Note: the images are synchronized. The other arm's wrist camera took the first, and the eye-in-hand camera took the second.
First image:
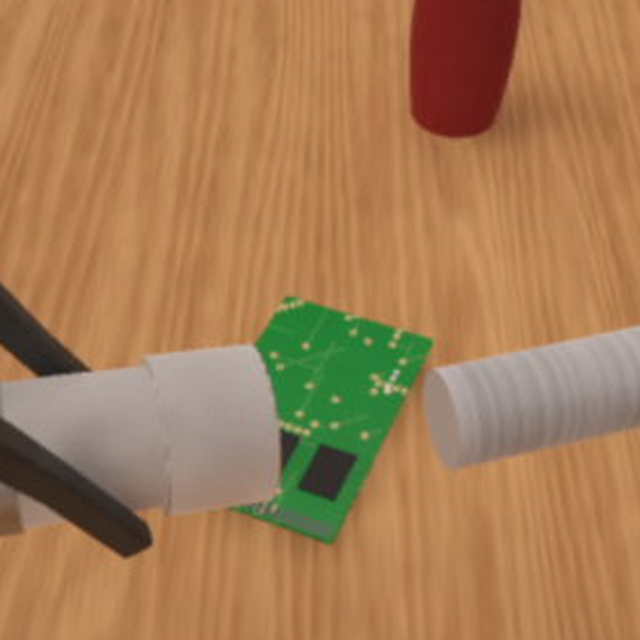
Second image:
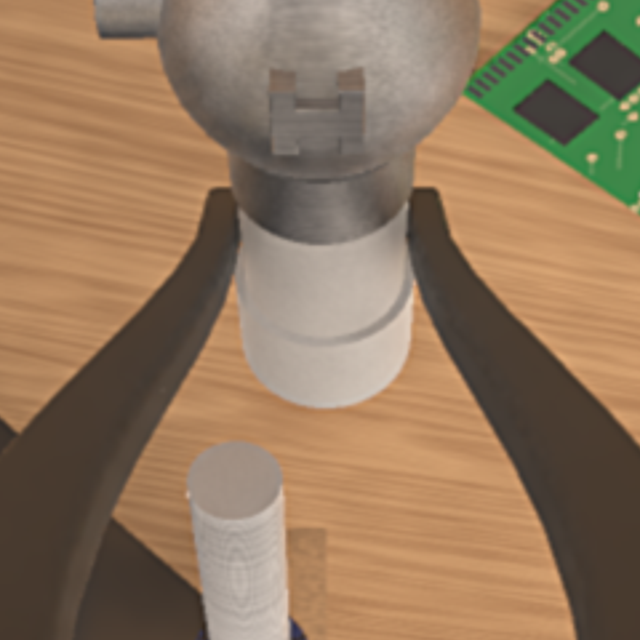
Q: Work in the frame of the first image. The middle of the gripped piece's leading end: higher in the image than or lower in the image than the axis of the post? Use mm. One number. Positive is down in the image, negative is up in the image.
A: -5
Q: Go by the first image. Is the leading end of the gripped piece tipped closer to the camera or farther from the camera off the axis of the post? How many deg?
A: 6° farther
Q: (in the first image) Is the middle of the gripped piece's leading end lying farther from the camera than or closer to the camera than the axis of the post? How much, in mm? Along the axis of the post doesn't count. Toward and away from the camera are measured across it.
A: 14 mm farther
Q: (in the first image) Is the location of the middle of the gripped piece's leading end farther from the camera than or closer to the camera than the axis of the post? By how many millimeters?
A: 14 mm farther
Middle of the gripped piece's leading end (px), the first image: [259, 423]
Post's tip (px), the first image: [441, 420]
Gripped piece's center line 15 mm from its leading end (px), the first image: [150, 437]
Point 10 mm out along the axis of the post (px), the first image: [365, 436]
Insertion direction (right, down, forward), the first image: [0.96, -0.22, 0.16]
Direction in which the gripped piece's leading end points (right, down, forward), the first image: [0.95, -0.16, 0.27]
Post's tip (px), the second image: [234, 479]
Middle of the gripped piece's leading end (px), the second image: [326, 336]
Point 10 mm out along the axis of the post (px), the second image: [230, 437]
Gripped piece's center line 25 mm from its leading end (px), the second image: [323, 216]
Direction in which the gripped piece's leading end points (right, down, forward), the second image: [0.03, 0.62, 0.79]
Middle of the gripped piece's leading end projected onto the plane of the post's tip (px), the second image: [326, 433]
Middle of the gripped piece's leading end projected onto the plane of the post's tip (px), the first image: [404, 392]
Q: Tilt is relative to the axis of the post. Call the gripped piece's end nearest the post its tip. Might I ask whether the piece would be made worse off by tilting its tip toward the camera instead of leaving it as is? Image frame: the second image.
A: No
